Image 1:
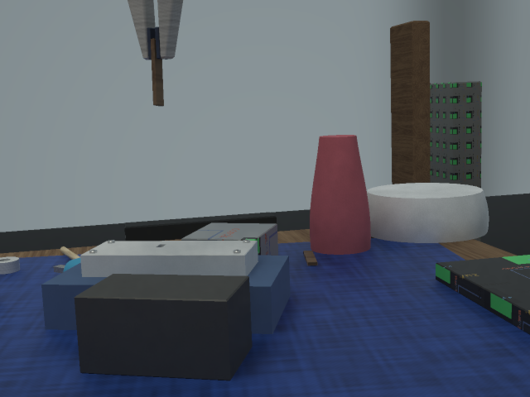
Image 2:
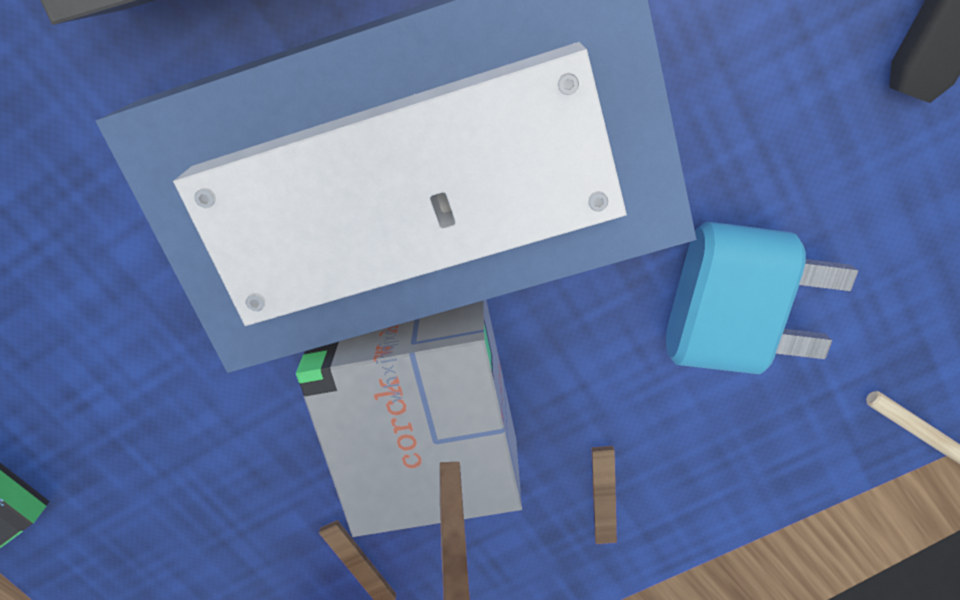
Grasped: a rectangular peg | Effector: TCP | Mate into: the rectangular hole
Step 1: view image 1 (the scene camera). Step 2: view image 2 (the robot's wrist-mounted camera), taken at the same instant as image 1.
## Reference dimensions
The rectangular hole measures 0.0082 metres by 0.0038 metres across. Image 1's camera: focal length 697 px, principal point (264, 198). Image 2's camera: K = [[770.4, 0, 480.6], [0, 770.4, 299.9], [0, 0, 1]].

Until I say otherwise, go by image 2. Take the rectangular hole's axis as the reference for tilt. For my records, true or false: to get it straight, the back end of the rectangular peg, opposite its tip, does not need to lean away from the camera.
True
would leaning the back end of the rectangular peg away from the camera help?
no
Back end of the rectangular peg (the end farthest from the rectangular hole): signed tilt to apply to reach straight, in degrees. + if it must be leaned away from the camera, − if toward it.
-7°
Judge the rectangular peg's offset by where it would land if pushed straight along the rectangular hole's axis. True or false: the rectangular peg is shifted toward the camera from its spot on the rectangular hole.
False
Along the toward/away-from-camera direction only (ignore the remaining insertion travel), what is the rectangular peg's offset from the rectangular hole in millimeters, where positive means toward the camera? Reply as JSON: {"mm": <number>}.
{"mm": -10.7}
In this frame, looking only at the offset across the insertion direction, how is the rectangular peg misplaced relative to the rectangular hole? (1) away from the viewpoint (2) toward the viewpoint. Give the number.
1
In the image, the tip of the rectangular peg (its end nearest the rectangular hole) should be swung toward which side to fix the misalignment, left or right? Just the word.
right
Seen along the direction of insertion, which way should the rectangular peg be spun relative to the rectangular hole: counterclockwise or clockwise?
It should be spun counterclockwise.
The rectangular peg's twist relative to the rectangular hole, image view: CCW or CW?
CW
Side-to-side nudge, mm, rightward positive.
-4.7 mm
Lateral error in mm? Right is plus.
4.7 mm
